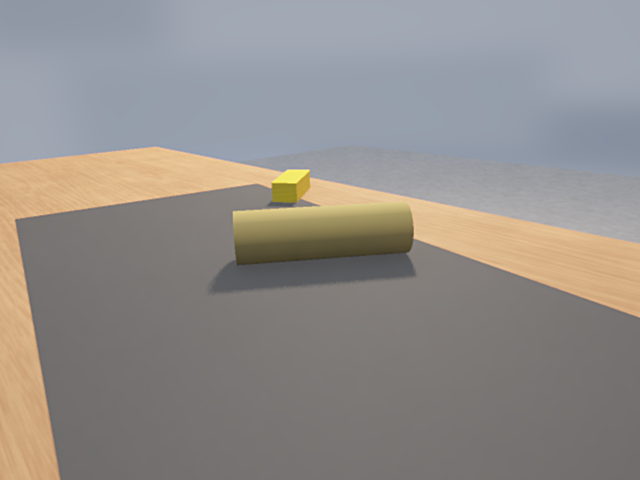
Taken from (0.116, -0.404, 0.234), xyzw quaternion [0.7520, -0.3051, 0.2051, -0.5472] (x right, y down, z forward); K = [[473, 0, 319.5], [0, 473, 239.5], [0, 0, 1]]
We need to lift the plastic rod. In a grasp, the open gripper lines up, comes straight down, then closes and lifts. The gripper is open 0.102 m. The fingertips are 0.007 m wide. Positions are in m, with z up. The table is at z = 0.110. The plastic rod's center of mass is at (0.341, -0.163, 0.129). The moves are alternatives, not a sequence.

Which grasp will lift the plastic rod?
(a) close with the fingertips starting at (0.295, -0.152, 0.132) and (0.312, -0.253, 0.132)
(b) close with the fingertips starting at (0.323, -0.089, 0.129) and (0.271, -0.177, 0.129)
(b)

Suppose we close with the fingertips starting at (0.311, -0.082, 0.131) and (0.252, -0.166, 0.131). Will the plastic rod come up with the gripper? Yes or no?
No

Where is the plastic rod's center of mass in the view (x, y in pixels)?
(322, 232)

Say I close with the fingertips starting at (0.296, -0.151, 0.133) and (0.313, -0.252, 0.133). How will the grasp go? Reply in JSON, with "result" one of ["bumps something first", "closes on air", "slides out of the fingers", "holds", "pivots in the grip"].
{"result": "bumps something first"}
